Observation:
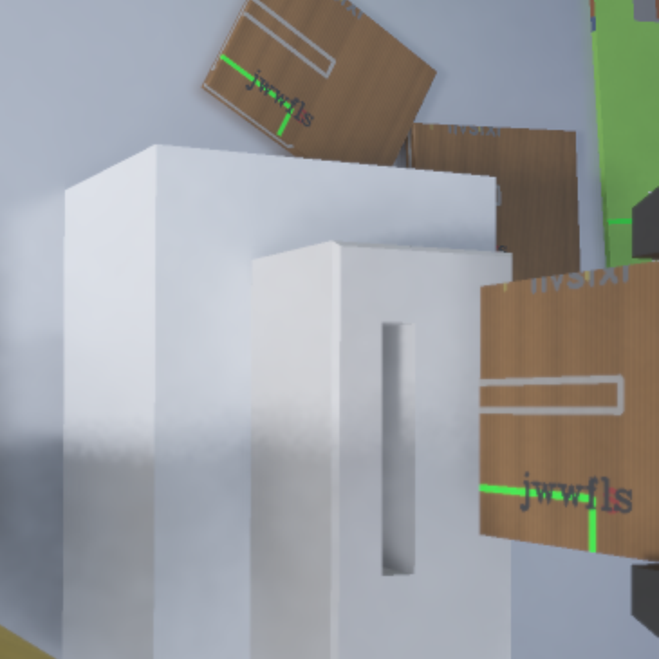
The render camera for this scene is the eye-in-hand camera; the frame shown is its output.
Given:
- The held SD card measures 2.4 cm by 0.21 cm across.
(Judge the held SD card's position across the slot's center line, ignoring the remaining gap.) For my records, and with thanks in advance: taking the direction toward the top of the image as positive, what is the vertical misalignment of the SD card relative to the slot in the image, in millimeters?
+4.1 mm

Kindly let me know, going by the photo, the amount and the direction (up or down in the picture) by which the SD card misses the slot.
Up, 4.1 mm

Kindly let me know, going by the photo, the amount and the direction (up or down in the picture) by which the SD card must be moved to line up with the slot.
Down, 4.1 mm

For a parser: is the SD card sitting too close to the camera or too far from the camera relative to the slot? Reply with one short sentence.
It is too far from the camera.

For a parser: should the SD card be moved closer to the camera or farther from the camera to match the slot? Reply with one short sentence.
It should be moved closer to the camera.
